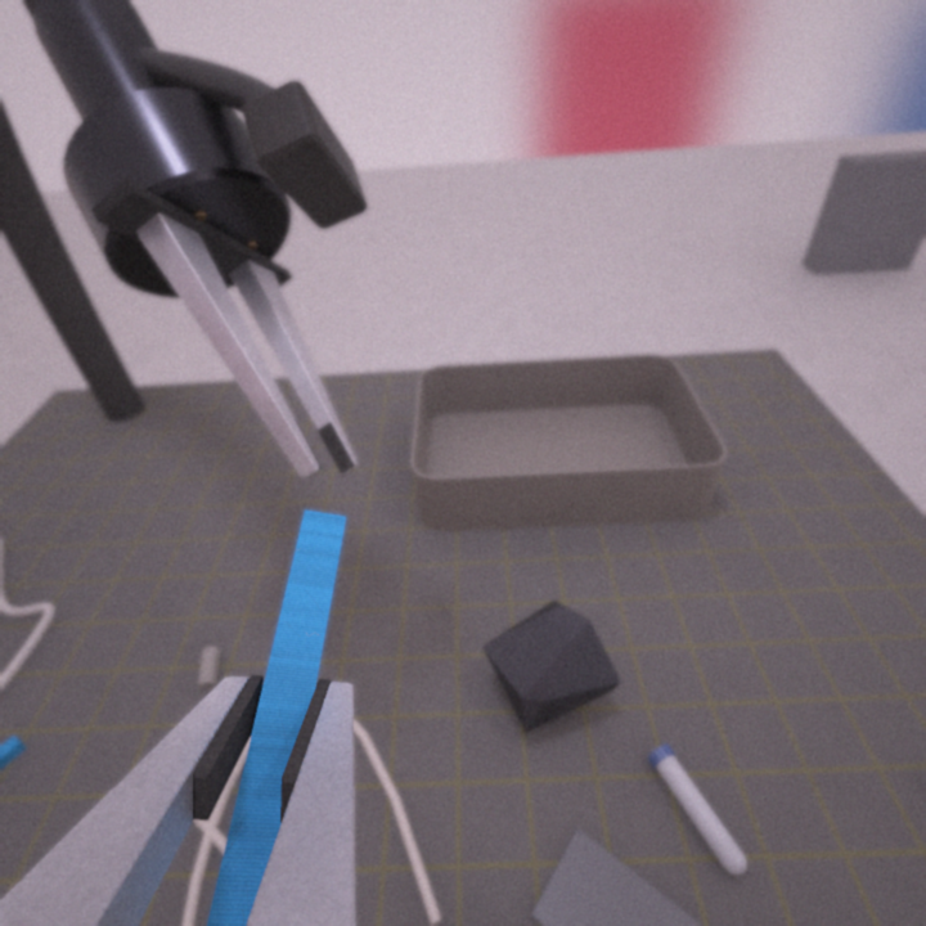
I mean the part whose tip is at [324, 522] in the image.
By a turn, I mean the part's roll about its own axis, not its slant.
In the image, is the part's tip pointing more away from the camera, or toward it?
away
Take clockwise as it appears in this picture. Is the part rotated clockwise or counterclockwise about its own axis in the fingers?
clockwise
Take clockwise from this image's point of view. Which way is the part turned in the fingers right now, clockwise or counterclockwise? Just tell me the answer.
clockwise
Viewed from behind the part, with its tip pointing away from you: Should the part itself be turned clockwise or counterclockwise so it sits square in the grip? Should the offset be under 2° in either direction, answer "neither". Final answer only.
counterclockwise
